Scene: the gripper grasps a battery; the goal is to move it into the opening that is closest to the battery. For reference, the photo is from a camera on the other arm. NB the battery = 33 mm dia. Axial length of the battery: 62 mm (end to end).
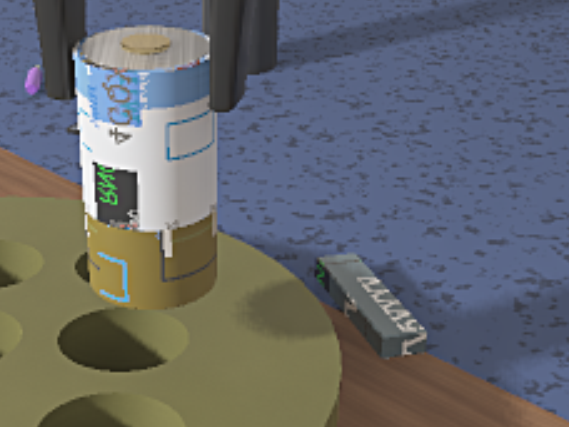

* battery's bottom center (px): [153, 277]
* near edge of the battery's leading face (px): [155, 311]
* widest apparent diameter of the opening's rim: 131 px
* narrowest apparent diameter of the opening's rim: 64 px
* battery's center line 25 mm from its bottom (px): [150, 190]
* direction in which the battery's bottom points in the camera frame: [0.01, 0.83, 0.56]
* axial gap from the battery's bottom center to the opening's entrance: 20.4 mm
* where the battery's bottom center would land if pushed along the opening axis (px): [154, 345]

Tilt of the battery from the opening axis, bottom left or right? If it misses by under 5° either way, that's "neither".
neither

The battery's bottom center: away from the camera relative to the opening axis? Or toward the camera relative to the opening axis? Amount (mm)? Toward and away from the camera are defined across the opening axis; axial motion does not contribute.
toward, 4.8 mm

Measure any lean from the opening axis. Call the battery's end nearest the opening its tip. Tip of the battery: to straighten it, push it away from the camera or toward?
Toward

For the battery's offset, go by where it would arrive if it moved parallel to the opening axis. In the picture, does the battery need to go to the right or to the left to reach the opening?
It needs to go to the left.

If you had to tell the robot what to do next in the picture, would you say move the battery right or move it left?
I'd say move it left.
